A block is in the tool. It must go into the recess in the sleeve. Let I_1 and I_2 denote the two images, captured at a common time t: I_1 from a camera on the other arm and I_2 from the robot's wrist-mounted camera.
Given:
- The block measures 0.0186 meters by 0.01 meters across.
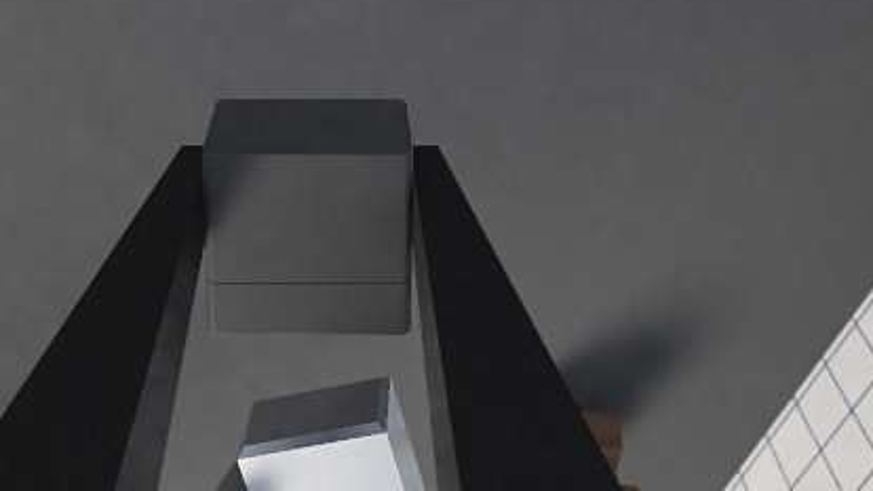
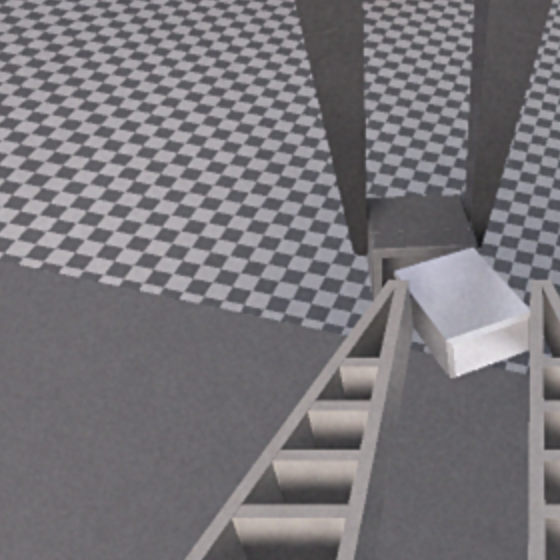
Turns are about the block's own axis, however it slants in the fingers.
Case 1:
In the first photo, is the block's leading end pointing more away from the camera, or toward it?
Toward
